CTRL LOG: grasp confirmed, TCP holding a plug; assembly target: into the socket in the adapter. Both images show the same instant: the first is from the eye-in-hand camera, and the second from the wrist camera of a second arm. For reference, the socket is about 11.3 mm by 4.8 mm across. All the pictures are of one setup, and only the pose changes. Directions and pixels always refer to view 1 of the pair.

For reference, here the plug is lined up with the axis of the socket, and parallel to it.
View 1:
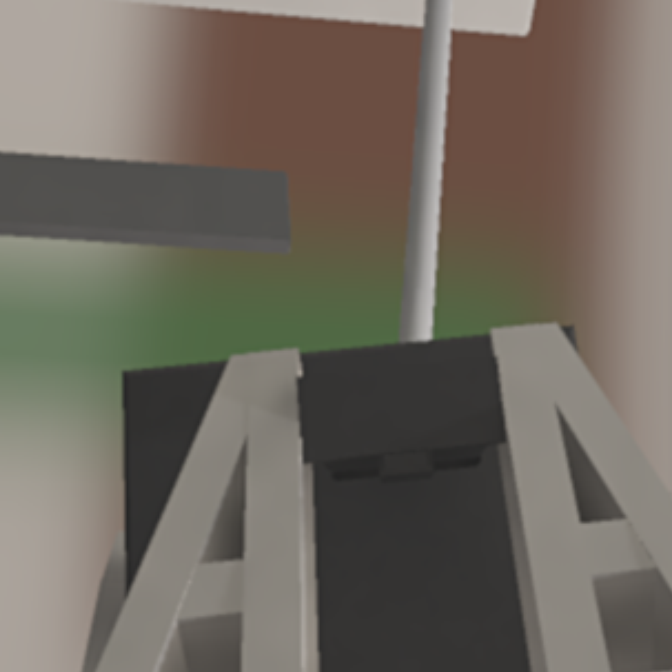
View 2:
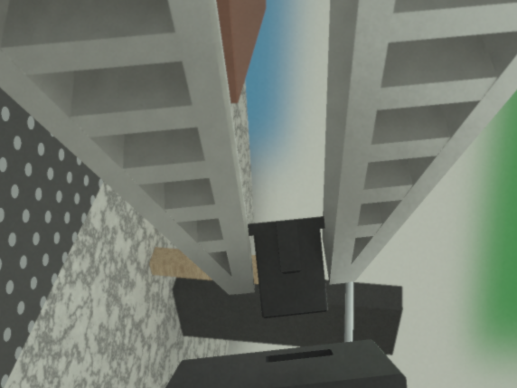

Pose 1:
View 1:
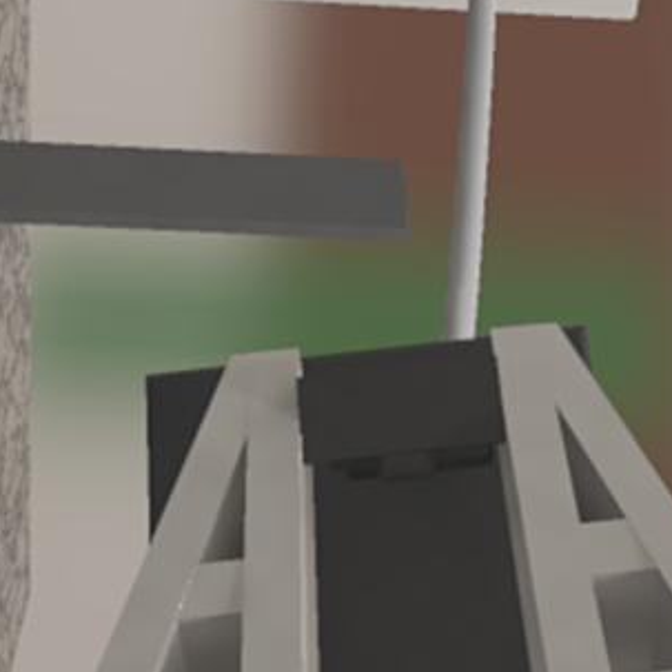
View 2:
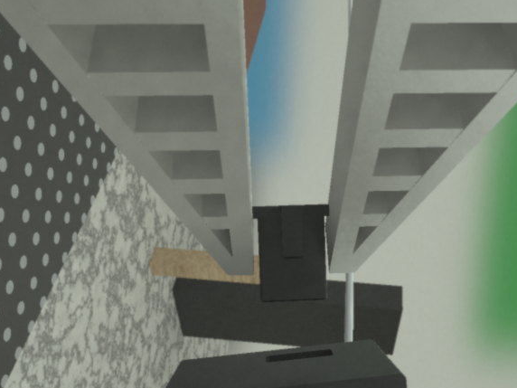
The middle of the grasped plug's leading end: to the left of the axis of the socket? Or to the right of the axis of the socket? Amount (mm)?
0 mm
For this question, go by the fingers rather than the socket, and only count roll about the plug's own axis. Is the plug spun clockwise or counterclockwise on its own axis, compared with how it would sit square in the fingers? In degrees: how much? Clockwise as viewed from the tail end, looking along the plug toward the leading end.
0°
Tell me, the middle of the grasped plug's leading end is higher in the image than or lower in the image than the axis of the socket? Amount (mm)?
0 mm
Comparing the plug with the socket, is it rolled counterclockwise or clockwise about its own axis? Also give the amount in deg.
0°
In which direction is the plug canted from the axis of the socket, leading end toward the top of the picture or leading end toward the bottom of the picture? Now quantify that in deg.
0°

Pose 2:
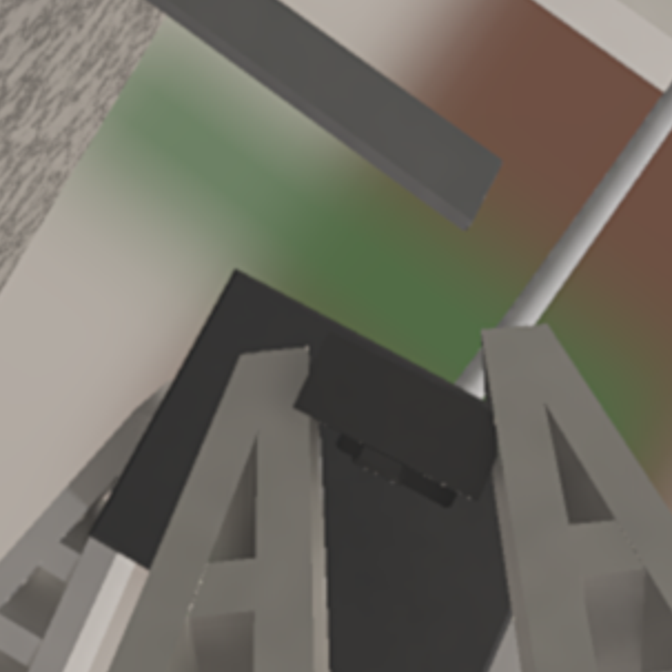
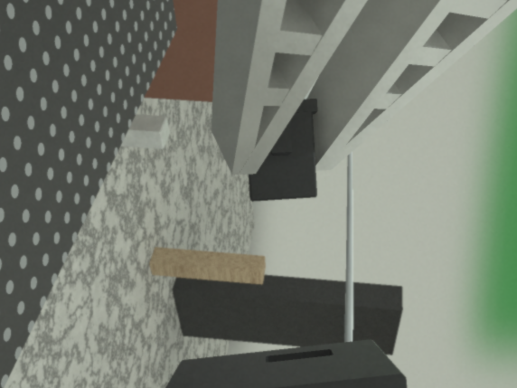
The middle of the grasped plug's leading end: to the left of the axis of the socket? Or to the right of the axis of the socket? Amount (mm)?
0 mm
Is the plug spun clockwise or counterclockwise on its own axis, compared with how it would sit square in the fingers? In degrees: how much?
Clockwise, 31°
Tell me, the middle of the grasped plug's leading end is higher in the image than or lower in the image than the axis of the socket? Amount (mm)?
0 mm
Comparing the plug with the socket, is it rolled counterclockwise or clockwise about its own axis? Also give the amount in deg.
Counterclockwise, 2°
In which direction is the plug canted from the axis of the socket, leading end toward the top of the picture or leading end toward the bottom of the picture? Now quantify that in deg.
Up, 3°

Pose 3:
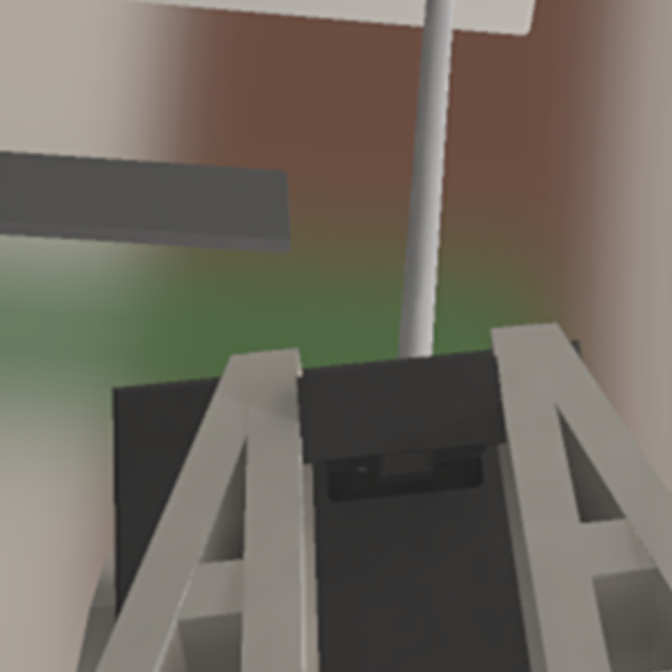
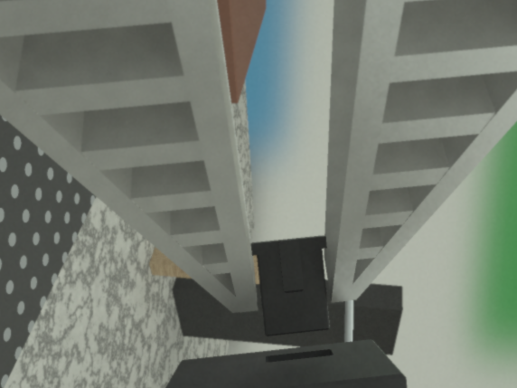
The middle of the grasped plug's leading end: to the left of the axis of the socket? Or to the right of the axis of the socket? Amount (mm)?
0 mm
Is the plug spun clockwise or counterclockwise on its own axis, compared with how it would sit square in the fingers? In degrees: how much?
0°
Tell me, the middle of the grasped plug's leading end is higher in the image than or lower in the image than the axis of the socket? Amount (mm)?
Higher, 2 mm
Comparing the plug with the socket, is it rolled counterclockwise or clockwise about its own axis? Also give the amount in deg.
0°
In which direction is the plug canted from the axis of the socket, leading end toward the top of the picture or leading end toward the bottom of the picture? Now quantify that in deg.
0°

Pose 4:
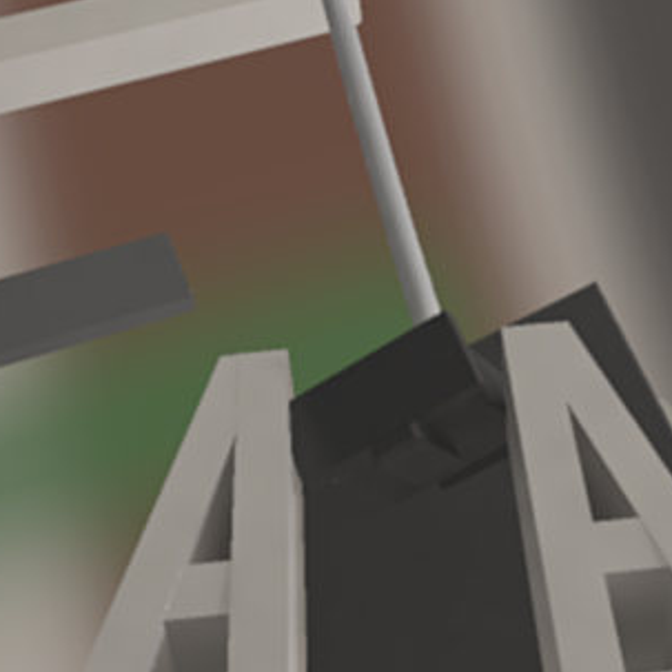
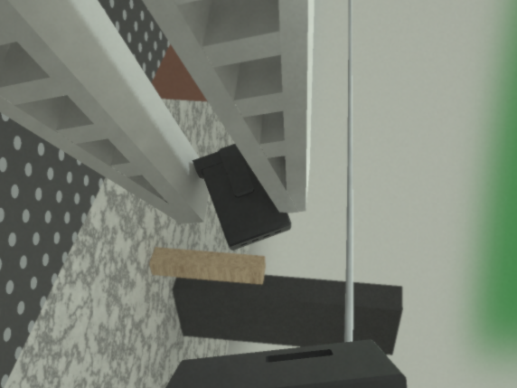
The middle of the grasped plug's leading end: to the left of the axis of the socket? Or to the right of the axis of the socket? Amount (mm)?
Left, 4 mm
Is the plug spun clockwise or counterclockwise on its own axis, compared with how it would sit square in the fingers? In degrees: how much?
Counterclockwise, 20°
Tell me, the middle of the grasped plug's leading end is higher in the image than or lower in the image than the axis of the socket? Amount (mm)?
Lower, 2 mm
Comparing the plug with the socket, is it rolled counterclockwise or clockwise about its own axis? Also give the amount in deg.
Counterclockwise, 1°
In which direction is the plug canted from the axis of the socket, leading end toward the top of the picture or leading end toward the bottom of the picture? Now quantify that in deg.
Down, 5°
